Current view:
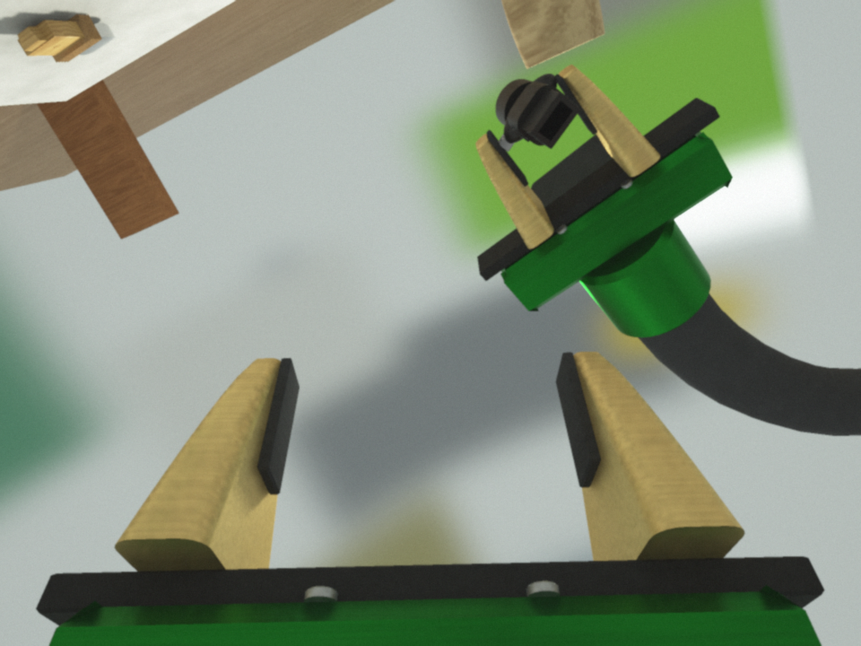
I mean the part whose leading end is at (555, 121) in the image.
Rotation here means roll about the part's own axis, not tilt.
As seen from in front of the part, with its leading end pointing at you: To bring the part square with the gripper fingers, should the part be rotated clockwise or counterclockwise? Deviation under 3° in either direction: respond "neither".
clockwise
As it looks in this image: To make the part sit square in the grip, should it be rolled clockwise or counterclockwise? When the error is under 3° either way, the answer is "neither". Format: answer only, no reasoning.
clockwise
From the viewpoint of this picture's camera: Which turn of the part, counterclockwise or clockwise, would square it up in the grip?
clockwise
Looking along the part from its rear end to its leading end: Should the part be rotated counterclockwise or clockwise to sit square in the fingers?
counterclockwise
